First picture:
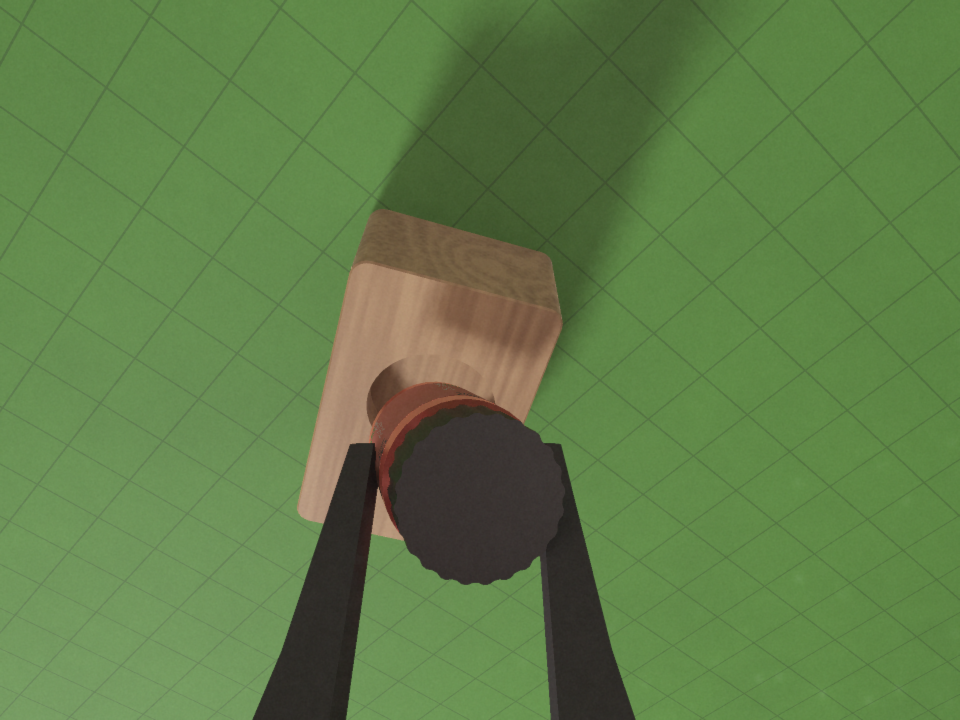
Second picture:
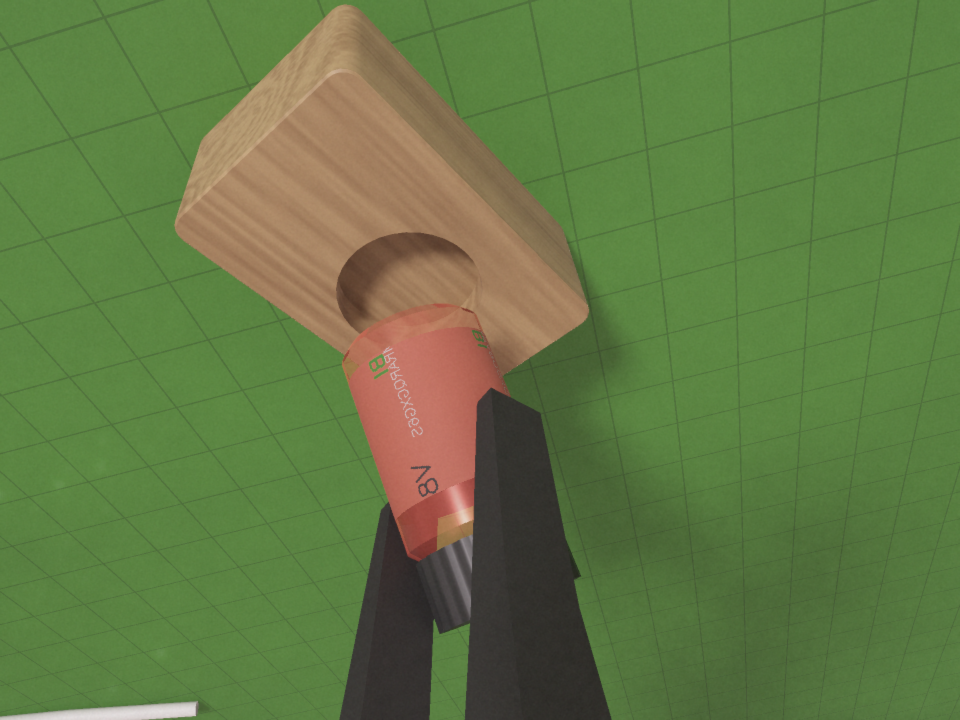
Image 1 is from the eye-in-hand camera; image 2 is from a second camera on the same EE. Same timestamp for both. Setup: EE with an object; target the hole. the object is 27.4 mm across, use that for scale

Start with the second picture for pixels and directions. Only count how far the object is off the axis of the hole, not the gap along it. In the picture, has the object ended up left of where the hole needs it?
Yes
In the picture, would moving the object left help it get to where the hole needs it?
No
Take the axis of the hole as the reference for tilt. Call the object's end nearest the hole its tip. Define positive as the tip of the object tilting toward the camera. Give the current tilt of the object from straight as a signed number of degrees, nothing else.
26
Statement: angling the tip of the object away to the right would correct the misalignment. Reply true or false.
true
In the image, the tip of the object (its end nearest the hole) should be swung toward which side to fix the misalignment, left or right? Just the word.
right
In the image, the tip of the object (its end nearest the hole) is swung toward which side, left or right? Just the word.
left
